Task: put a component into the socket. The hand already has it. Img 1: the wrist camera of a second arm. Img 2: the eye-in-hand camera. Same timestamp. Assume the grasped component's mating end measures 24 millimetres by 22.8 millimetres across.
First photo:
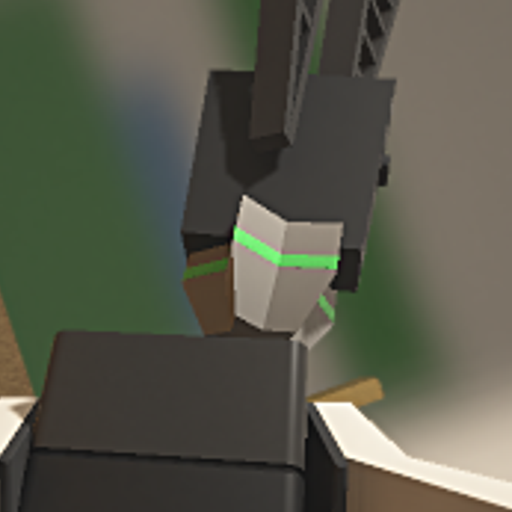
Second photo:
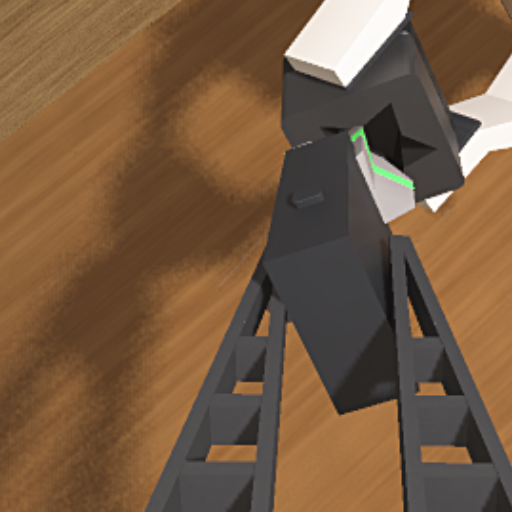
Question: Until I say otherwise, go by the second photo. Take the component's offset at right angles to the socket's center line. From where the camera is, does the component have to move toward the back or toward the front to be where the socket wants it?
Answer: back

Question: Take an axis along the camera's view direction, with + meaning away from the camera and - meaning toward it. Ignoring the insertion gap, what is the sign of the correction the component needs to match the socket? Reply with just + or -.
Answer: +

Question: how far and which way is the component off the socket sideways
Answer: 6.1 mm left

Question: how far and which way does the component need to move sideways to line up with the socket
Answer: 6.1 mm right

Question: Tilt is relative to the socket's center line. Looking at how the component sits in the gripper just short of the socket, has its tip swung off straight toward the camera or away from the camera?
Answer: Its tip has swung 6° away from the camera.

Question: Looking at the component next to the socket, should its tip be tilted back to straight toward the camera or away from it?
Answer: Its tip should be tilted back toward the camera.

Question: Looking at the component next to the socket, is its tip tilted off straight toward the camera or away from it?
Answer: Its tip is tilted off away from the camera.
